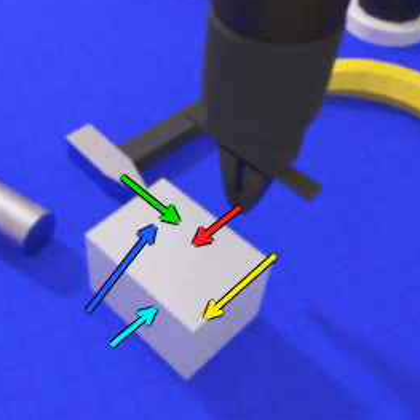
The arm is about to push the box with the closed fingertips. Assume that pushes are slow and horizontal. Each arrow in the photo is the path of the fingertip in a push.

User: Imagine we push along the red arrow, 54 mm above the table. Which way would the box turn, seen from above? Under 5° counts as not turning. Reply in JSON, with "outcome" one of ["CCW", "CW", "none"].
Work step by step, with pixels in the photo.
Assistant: The push goes from [238, 208] to [196, 242].
In the photo, it goes mostly left.
The center of mass is at [174, 276]. Projected to the push's height, it's at [175, 258].
The push's line passes through the center of mass.
Pushing left, through the center of mass, slides it with almost no turn.
Answer: {"outcome": "none"}
